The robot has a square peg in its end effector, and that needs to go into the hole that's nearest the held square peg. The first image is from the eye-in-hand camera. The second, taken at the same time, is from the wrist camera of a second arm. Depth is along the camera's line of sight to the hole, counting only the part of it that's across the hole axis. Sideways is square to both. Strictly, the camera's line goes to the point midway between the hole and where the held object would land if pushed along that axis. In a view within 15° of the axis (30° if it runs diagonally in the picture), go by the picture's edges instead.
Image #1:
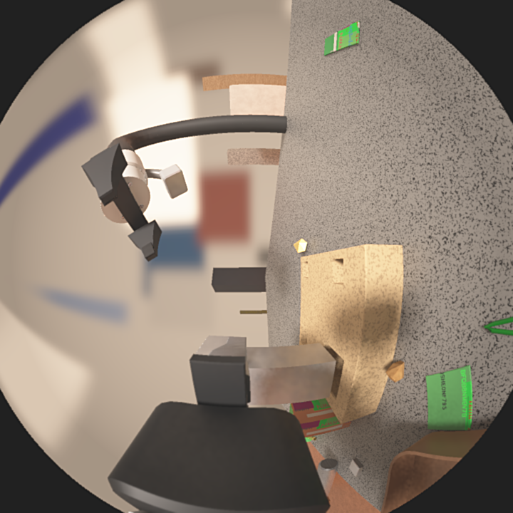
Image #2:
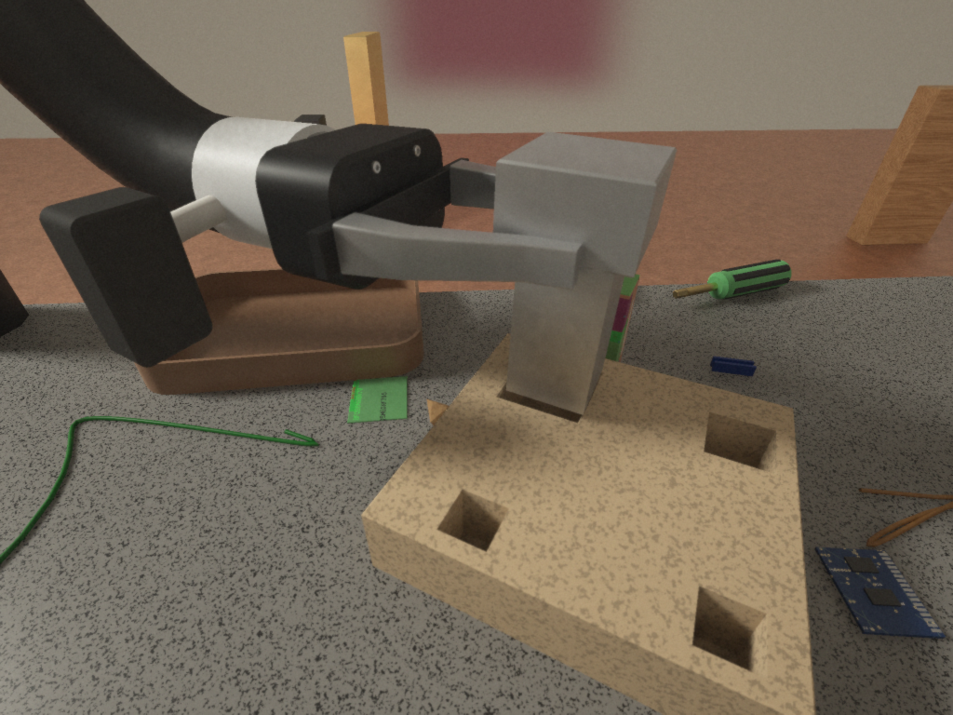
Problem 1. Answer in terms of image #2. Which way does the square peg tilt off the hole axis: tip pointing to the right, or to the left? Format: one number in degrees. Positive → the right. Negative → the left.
-1
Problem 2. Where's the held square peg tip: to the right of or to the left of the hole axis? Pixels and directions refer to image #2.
Right
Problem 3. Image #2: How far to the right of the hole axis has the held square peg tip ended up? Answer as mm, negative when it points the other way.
+2
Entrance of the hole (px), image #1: [330, 369]
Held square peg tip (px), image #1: [325, 369]
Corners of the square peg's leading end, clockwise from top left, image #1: [320, 342], [335, 360], [329, 397], [316, 375]
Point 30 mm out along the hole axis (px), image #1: [299, 374]
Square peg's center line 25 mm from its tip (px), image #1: [299, 372]
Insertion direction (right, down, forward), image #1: [1.00, -0.01, 0.03]
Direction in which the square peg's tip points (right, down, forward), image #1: [1.00, -0.01, 0.00]
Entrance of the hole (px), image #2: [550, 384]
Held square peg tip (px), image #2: [555, 379]
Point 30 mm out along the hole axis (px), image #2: [556, 337]
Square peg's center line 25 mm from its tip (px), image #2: [562, 339]
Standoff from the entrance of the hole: 5 mm
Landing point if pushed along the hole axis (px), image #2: [555, 386]
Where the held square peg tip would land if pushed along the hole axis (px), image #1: [329, 368]
